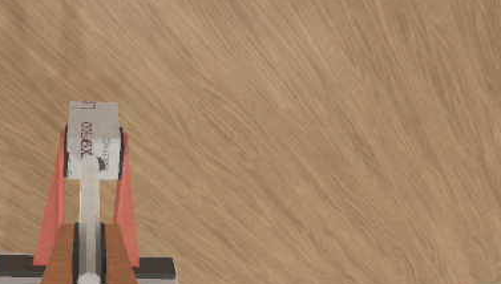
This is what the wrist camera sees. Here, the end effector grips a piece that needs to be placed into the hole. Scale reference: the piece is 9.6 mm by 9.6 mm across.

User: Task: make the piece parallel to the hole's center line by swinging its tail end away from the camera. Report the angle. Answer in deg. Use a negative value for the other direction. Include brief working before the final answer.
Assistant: Leading end at (89, 161)
50 mm back along its center line: (89, 223)
If it were straight, that would be at (89, 223)
The difference has a component of 0.0 px away from the camera
At about 1.47 px/mm, that's 0.0 / 1.47 = 0.0 mm
Its tail end leans asin(0.0 / 50) = 0° that way
Answer: 0
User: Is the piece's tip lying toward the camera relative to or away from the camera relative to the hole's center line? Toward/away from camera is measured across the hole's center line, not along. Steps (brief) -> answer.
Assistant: Leading end at (89, 161), hole at (95, 165)
Gap along the axis ≈ 2.1 mm
Pushed straight in, it lands at (89, 159)
Its miss has a component of 5.9 px toward the camera
Scale that way ≈ 1.38 px/mm
Offset = 5.9 / 1.38 = 4.3 mm
Answer: toward
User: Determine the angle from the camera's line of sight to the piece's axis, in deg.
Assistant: 37°
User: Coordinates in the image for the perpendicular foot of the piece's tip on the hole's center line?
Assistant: (95, 167)
